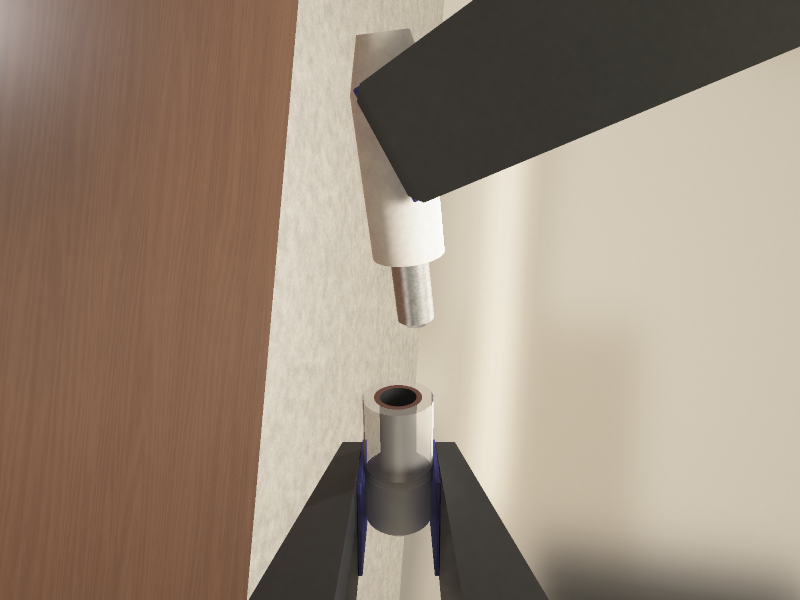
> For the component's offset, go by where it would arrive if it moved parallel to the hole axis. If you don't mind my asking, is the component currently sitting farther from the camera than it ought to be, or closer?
farther
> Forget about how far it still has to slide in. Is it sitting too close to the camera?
No
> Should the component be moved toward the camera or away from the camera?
toward the camera
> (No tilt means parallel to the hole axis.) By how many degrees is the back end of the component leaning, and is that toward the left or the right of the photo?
6°, toward the left.
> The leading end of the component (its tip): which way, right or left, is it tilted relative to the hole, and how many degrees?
Right, 6°
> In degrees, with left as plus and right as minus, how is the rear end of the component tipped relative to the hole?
+6°
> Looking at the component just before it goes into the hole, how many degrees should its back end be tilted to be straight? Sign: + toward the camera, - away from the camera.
-3°
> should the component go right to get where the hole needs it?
no
